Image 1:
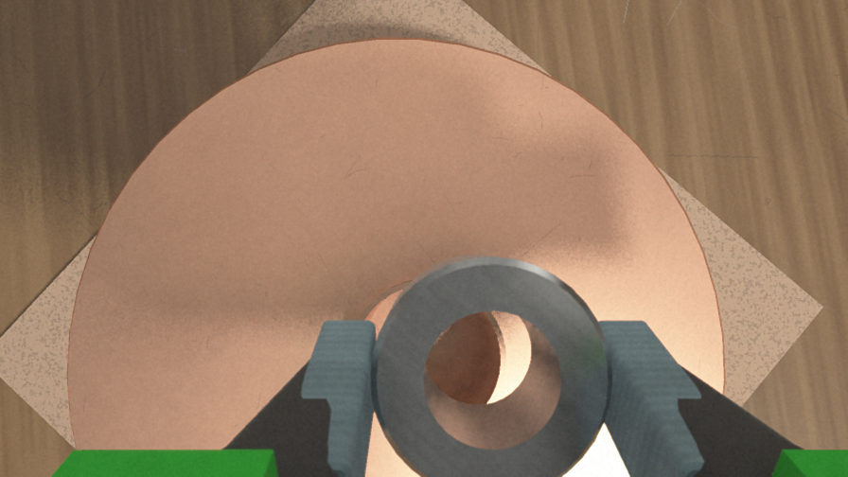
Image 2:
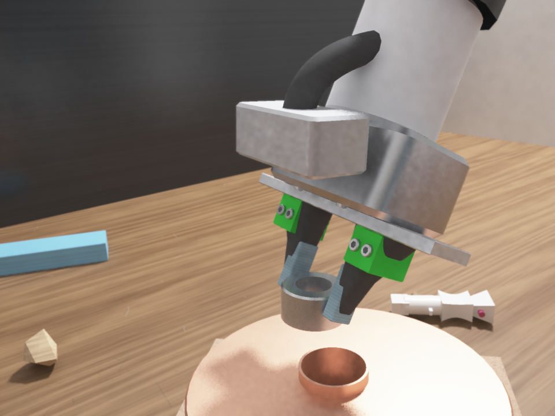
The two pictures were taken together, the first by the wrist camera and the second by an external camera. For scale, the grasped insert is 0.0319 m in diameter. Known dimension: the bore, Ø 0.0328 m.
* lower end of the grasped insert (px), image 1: (477, 350)
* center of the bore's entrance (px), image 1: (426, 359)
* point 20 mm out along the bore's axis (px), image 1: (427, 380)
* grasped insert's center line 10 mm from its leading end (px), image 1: (485, 366)
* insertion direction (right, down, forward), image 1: [0.00, 0.07, 1.00]
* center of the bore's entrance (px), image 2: (333, 365)
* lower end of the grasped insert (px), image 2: (312, 315)
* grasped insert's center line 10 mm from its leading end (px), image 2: (313, 297)
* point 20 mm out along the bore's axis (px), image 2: (333, 330)
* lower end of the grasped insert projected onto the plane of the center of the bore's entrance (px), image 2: (313, 361)
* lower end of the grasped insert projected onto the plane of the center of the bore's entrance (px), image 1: (463, 329)

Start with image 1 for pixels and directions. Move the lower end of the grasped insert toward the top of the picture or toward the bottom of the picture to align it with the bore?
down

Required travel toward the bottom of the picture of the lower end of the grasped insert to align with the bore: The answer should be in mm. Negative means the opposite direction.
6.4

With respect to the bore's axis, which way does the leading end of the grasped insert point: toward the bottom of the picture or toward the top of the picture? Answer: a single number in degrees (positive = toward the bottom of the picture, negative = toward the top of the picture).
-3.0

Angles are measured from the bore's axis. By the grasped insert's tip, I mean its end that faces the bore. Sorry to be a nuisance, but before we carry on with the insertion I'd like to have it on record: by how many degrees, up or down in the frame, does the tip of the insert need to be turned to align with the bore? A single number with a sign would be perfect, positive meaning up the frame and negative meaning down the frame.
-3.0°

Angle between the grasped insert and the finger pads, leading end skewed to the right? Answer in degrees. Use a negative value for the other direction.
0.0

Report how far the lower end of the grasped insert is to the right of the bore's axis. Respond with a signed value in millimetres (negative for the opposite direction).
8.2

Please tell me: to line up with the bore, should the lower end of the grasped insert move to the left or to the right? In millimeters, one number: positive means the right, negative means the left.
-8.2

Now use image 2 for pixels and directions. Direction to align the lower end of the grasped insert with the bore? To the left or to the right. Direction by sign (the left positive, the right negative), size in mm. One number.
-10.0

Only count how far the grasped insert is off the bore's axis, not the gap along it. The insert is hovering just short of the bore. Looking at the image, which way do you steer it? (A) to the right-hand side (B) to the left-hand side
A
